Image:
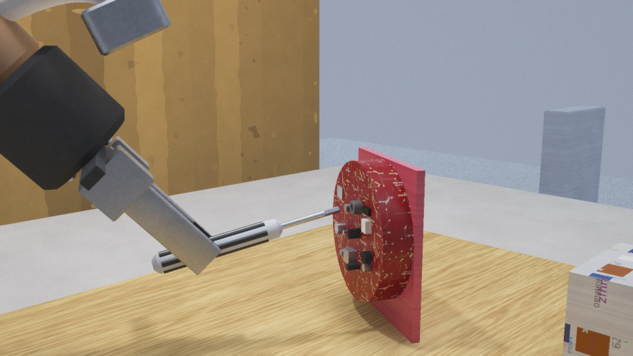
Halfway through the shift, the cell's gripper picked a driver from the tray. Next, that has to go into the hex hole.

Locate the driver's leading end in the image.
(338, 209)
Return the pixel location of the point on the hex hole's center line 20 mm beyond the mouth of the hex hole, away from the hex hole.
(321, 210)
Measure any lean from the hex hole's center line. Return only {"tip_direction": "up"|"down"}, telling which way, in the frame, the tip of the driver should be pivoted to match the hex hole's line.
{"tip_direction": "down"}
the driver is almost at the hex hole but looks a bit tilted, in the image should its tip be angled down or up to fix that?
its tip should be angled down.
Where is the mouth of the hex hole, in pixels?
(351, 207)
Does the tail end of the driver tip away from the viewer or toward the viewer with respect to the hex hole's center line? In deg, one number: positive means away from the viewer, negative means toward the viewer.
3
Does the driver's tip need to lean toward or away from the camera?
It needs to lean away from the camera.
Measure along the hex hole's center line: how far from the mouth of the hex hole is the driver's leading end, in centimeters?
0.9 cm
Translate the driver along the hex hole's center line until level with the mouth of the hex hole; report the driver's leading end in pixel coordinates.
(351, 208)
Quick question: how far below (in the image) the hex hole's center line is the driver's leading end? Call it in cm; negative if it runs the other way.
0.0
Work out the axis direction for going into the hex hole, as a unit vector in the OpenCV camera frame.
[0.95, -0.06, 0.29]
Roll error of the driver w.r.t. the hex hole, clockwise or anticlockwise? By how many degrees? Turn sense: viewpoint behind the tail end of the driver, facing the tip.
Unclear from this view: somewhere between 38° clockwise and 34° anticlockwise. I'd look again from closer, or from another side.
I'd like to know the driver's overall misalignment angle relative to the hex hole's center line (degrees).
12°
